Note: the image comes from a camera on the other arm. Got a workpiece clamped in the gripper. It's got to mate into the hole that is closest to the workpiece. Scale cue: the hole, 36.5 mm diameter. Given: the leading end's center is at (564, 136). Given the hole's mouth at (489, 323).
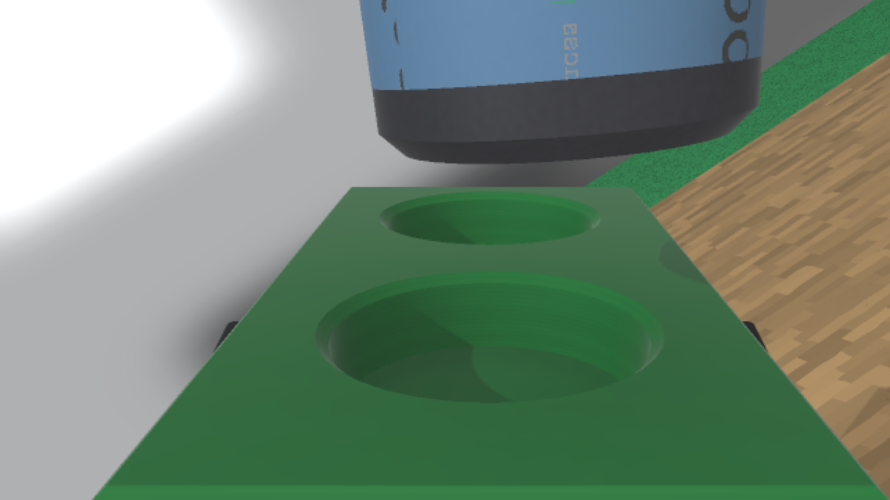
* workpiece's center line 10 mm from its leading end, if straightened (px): (568, 21)
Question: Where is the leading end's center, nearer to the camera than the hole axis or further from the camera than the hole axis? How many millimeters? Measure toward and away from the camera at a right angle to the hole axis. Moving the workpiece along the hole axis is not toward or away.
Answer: nearer, 5.0 mm
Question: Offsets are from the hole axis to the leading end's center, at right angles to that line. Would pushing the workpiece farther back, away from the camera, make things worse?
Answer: No
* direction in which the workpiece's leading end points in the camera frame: [0.08, 0.91, 0.40]
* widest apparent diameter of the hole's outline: 324 px
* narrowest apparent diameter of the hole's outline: 122 px
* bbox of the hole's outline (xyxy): [327, 274, 651, 395]
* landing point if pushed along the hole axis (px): (555, 341)
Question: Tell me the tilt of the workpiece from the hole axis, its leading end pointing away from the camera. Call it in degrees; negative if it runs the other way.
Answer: -1
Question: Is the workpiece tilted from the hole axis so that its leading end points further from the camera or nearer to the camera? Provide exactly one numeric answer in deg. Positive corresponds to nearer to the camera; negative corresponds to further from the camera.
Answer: 1
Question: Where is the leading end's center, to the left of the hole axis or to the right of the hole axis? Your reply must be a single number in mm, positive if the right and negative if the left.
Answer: 7.3
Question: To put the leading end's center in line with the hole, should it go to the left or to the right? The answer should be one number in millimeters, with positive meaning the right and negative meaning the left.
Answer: -7.3
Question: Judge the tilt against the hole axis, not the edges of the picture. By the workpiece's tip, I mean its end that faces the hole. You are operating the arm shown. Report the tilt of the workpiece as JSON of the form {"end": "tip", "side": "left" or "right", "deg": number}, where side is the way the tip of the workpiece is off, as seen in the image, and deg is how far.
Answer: {"end": "tip", "side": "right", "deg": 5}
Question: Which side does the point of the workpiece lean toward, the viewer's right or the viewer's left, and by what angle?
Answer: The viewer's right, 5°
